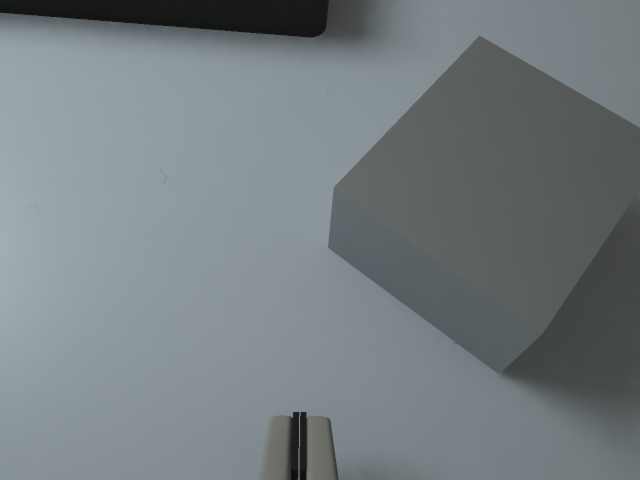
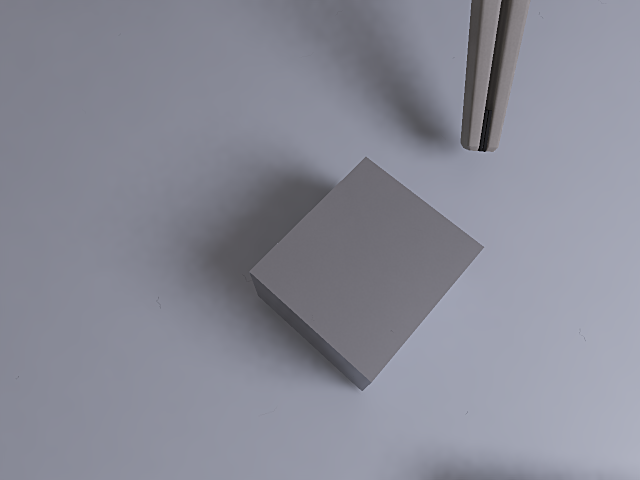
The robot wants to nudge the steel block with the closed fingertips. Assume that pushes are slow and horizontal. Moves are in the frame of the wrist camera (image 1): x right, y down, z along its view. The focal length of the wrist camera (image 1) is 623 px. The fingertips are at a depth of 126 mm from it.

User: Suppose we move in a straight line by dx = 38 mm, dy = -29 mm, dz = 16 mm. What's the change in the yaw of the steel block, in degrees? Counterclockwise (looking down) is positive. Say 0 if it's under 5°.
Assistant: 10
